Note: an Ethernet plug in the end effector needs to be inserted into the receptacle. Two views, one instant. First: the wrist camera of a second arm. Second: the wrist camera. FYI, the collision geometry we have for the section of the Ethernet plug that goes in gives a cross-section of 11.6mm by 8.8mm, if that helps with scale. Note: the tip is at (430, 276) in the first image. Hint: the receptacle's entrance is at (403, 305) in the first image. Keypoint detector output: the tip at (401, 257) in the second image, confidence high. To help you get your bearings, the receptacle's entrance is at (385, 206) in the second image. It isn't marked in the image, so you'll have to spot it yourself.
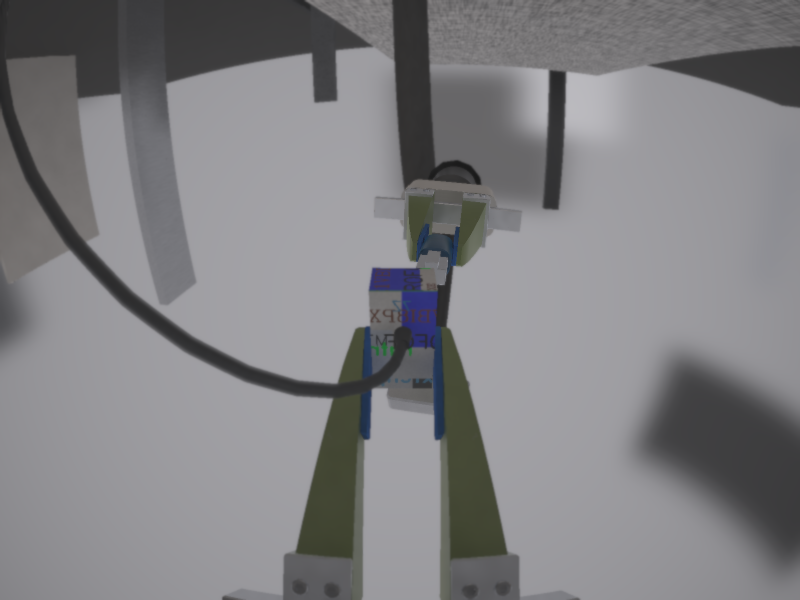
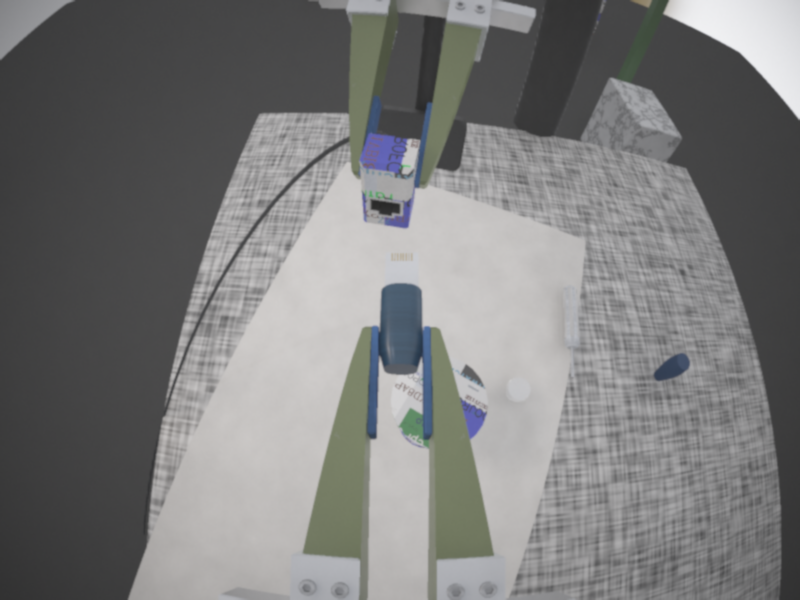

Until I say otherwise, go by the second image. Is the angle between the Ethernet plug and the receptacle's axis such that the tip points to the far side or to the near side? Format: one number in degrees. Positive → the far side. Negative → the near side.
6

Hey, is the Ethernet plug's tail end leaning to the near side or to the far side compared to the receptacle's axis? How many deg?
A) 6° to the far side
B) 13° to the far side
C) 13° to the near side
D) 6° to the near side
D
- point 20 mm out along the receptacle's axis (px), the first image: (403, 278)
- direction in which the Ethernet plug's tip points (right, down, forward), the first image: [-0.17, 0.41, -0.90]
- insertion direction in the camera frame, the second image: [0.17, -0.89, 0.41]

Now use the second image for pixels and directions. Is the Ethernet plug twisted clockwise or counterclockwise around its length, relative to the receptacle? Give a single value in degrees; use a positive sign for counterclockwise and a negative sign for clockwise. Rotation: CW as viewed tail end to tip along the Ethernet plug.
2
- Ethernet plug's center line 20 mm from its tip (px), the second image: (401, 305)
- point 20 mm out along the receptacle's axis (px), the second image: (374, 248)
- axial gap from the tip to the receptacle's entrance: 21.7 mm
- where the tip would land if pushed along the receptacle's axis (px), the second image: (411, 211)
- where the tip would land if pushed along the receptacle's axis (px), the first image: (434, 304)

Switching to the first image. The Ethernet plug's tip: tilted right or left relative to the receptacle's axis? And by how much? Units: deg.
9° left
